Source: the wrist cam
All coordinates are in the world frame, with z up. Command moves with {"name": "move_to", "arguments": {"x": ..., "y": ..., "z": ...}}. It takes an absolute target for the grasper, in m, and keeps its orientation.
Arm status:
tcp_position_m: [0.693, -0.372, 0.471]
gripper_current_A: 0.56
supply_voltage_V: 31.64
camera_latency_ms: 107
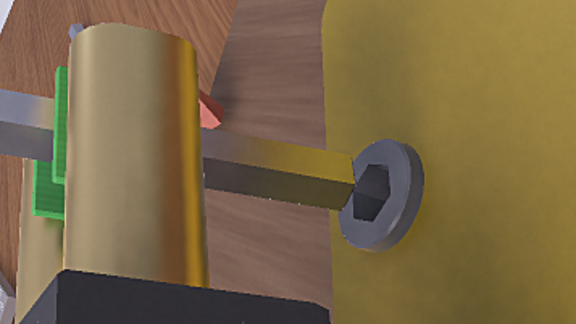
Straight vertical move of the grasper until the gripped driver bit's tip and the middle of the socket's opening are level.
{"name": "move_to", "arguments": {"x": 0.693, "y": -0.372, "z": 0.463}}
